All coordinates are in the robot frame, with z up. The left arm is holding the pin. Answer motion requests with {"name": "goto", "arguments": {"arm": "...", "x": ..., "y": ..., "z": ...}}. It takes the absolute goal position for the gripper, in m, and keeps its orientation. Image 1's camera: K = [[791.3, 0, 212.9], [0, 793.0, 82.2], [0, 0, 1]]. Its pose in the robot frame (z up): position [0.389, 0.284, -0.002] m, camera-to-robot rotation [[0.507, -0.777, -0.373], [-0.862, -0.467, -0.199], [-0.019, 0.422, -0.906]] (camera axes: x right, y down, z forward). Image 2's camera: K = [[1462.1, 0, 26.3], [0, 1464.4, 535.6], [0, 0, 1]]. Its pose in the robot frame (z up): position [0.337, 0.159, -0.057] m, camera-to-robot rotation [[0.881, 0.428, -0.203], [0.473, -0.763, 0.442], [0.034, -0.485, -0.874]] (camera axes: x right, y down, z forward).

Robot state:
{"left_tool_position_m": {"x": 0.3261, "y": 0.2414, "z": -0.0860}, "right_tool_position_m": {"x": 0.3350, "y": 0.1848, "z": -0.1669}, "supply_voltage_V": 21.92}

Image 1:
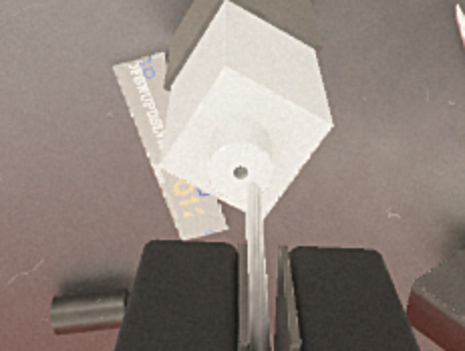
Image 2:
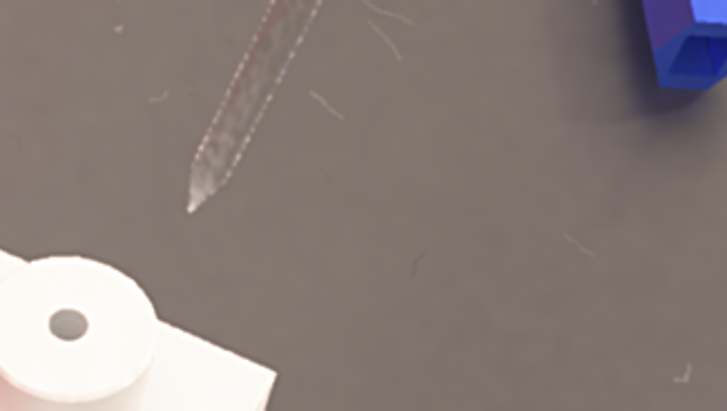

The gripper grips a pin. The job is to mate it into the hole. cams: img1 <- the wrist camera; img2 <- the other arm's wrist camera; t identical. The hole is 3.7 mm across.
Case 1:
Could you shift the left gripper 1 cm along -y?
{"name": "goto", "arguments": {"arm": "left", "x": 0.3261, "y": 0.2314, "z": -0.0860}}
